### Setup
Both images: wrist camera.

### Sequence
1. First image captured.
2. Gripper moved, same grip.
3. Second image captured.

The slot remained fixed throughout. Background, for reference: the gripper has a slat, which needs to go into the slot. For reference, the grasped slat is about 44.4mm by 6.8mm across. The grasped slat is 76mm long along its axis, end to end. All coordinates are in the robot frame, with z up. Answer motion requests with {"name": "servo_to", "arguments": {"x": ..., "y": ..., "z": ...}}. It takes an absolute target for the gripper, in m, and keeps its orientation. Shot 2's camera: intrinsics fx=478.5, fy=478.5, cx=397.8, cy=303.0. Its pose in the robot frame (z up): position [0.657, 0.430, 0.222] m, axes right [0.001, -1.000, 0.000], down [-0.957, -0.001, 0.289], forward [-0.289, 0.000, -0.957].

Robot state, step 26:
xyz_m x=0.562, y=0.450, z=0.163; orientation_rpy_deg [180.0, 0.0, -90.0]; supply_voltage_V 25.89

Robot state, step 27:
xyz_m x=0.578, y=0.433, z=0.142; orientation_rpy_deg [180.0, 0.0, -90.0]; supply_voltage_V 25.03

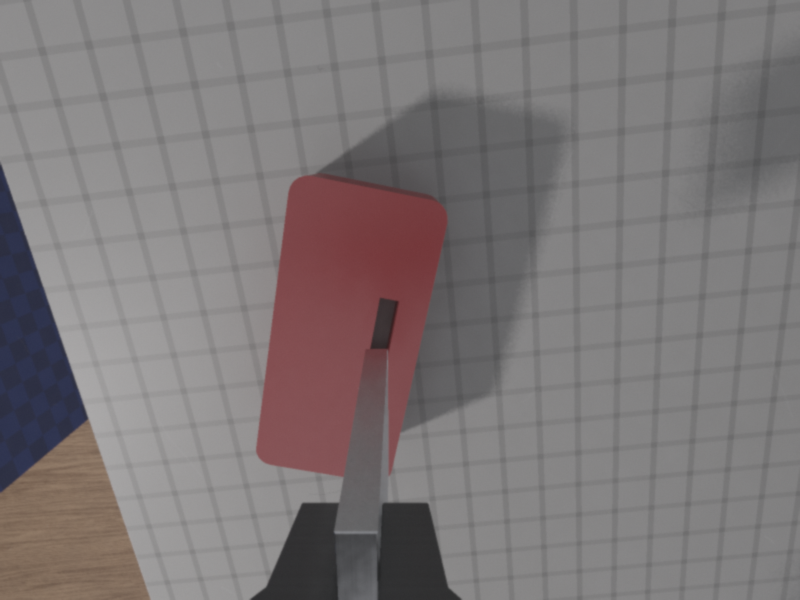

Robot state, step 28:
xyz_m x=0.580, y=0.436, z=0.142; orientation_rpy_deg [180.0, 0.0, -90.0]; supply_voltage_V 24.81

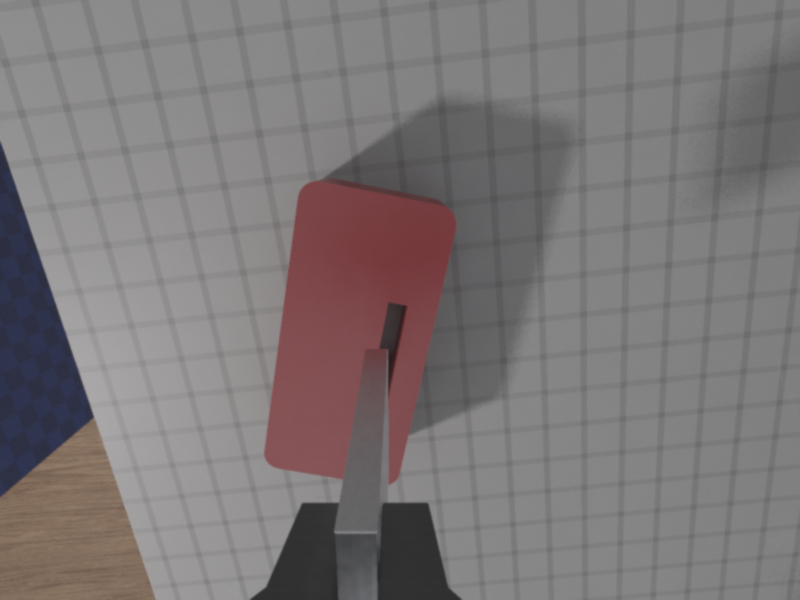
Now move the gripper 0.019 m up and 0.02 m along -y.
{"name": "servo_to", "arguments": {"x": 0.580, "y": 0.416, "z": 0.161}}
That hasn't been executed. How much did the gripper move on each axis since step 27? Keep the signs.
x=0.002, y=0.003, z=0.000
